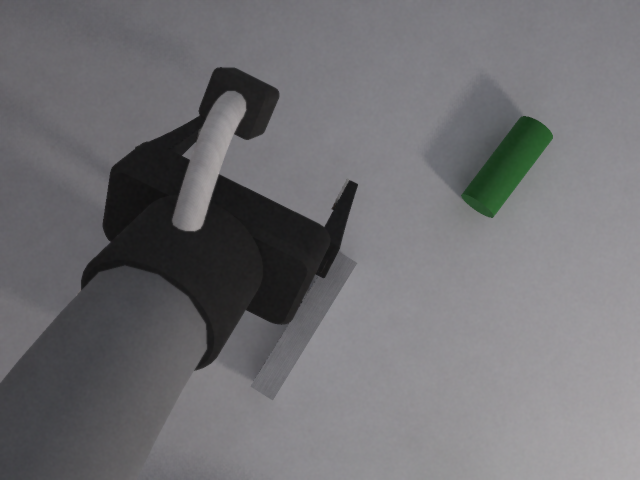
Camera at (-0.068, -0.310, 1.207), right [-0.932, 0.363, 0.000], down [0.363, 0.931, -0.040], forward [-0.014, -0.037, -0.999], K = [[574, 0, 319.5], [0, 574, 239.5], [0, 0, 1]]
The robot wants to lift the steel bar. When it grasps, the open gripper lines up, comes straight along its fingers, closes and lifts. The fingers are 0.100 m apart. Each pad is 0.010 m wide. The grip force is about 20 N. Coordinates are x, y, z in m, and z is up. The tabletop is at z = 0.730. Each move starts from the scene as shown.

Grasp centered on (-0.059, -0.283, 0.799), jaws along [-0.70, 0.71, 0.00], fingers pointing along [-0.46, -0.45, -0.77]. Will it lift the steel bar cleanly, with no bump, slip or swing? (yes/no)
no

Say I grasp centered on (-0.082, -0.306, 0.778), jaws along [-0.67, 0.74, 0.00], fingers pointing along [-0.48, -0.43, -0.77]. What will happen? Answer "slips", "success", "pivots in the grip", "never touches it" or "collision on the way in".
never touches it

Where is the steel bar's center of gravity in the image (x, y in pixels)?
(304, 322)
